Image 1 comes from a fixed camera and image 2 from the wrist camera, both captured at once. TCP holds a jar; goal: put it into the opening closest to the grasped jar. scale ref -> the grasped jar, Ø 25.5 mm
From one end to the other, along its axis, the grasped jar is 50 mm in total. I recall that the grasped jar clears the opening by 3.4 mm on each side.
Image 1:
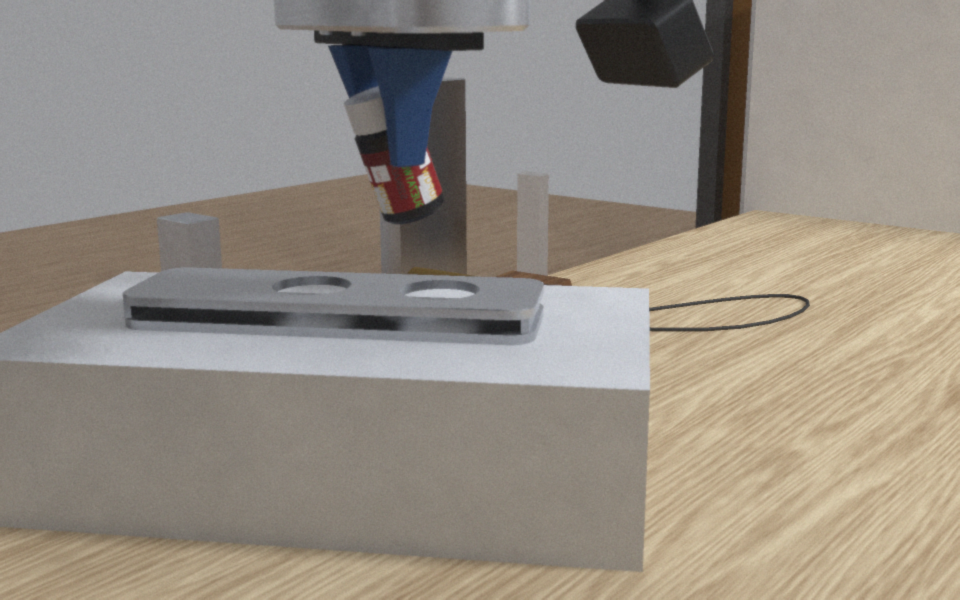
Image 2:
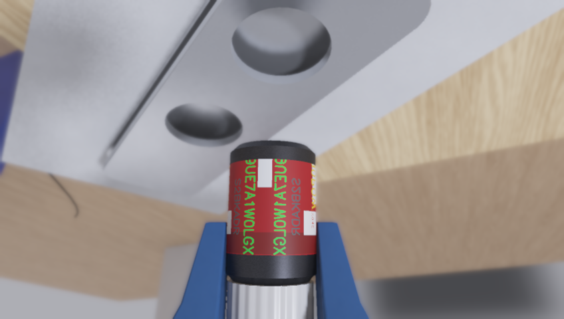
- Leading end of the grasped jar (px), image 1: (415, 212)
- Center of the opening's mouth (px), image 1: (439, 289)
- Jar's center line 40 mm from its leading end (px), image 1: (382, 117)
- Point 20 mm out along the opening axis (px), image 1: (439, 240)
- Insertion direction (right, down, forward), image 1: [0.00, 0.97, 0.26]
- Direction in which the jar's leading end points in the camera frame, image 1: [0.30, 0.88, 0.38]
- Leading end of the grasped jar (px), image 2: (273, 148)
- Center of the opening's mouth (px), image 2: (281, 50)
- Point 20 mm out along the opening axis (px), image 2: (281, 99)
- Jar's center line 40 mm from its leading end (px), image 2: (270, 288)
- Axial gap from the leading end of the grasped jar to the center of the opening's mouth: 31.7 mm
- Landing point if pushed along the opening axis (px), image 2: (273, 69)
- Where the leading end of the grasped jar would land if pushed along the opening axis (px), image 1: (417, 290)

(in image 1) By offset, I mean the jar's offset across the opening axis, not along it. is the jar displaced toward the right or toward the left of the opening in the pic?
toward the left

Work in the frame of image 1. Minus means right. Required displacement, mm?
-9.1 mm

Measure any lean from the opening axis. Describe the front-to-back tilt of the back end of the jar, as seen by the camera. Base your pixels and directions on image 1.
Leaning toward the camera

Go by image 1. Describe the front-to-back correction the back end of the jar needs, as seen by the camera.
Leaning away from the camera

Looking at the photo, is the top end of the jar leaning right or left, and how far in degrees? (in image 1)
Left, 17°

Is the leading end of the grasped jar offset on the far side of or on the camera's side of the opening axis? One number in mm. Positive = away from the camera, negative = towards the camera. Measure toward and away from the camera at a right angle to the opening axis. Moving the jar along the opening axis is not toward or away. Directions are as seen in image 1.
-1.4

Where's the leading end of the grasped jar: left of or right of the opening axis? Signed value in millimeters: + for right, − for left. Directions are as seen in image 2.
-2.6

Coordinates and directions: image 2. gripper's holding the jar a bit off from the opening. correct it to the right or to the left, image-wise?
to the right
